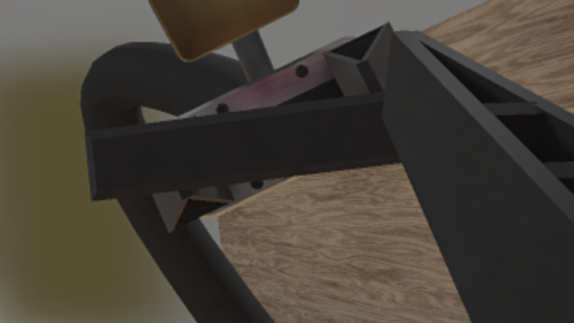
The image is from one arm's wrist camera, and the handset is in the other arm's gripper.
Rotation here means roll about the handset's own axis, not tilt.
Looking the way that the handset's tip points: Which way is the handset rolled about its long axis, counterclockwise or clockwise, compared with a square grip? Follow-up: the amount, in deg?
Counterclockwise, 18°
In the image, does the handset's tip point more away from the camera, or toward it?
Toward
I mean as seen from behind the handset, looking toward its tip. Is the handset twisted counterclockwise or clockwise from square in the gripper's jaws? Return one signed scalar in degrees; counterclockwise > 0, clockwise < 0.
18
